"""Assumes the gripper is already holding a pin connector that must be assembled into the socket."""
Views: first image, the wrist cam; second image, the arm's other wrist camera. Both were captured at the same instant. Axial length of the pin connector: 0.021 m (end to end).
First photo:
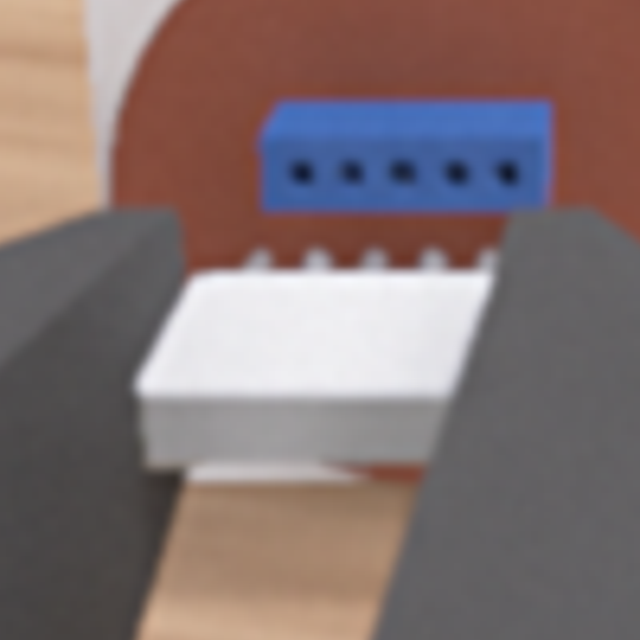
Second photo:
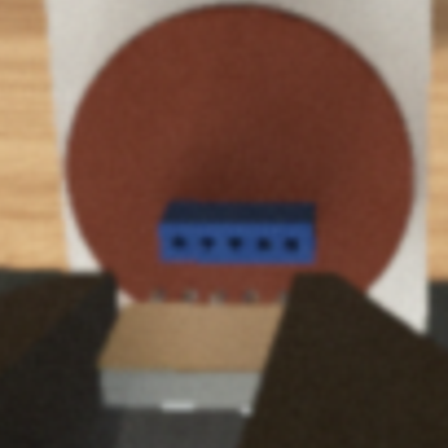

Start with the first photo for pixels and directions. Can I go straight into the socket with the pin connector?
Yes. It's lined up and straight, so slide it straight in.

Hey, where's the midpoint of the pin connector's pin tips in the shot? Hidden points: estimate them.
(375, 263)

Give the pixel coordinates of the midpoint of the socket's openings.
(403, 174)

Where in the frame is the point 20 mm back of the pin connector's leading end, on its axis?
(323, 420)

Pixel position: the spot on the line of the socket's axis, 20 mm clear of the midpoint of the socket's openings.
(361, 298)

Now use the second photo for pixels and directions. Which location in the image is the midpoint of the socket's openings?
(235, 243)

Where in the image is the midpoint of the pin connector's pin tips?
(220, 294)

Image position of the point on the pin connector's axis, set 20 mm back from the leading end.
(194, 385)

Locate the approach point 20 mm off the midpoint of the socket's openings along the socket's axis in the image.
(214, 318)

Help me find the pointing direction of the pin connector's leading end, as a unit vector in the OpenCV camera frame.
[-0.02, -0.30, 0.95]

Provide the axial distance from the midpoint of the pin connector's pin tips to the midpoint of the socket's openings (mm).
14.5 mm

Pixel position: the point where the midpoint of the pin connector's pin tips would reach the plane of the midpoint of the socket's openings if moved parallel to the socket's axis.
(234, 242)

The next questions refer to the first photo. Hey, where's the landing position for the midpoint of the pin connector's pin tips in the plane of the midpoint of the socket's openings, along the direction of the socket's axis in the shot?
(404, 177)
